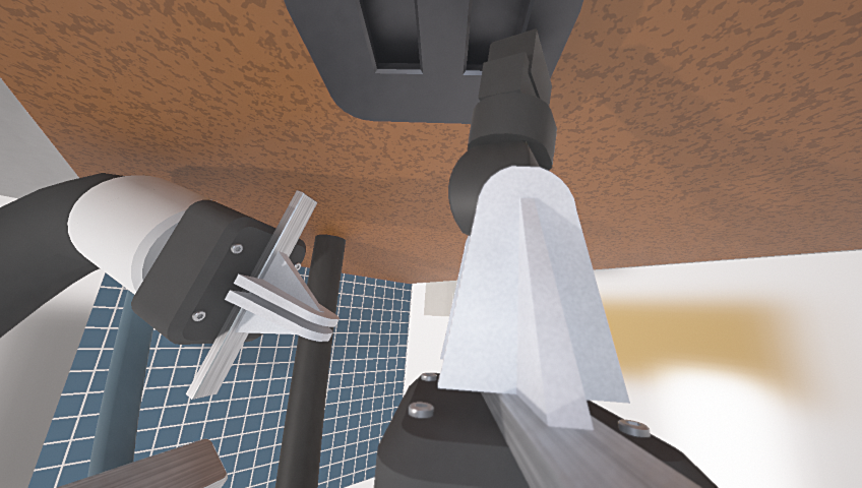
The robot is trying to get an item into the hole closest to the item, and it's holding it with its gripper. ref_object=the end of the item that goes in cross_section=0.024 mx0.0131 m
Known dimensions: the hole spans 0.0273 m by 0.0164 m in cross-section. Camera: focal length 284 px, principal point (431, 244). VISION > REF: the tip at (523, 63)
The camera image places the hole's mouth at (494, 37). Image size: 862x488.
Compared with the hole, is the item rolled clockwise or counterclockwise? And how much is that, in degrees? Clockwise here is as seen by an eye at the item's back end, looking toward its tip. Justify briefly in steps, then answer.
Across its tip, its midline runs from (504, 68) to (544, 58)
Matched to the hole, that would run from (504, 61) to (543, 65)
So it's rolled about 29° counterclockwise
Answer: 29 degrees counterclockwise

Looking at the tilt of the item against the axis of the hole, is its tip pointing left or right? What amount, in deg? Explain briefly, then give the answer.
Tip at (523, 63)
30 mm back along its center line: (510, 154)
If it were straight, that would be at (525, 147)
The difference has a component of 14.5 px left
At about 3.53 px/mm, that's 14.5 / 3.53 = 4.1 mm
Its back end leans asin(4.1 / 30) = 8° that way, so its tip points right
Answer: 8 degrees right

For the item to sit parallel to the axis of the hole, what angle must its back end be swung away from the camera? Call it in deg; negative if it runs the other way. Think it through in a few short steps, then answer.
If it were straight, the item would be seen about 44° from end-on
It's seen about 52° from end-on
Its back end leans 52 - 44 = 8° away from the camera, so its tip points towards the camera
Answer: -8

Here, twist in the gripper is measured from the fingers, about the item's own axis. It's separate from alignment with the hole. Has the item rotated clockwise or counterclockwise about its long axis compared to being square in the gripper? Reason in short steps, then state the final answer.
Across its tip, its midline runs from (504, 68) to (544, 58)
Square in the fingers, that would run from (504, 61) to (543, 65)
So it's rolled about 28° counterclockwise
Answer: counterclockwise

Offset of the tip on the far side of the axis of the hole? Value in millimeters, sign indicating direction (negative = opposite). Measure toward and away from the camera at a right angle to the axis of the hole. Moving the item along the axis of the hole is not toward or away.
3.1

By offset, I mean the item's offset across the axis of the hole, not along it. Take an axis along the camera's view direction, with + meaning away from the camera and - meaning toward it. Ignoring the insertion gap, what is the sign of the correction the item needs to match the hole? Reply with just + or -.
-

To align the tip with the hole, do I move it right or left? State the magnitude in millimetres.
8.9 mm left

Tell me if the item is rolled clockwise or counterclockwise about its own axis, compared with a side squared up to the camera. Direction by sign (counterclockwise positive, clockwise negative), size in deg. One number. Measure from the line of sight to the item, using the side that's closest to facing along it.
20
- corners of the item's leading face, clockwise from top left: (492, 42), (536, 28), (551, 82), (514, 89)
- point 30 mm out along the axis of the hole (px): (493, 117)
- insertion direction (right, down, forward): [0.06, -0.97, 0.25]

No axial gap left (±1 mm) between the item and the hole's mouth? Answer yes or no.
no
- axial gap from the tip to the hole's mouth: 9.0 mm
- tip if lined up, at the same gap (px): (494, 60)
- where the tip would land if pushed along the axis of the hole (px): (523, 41)
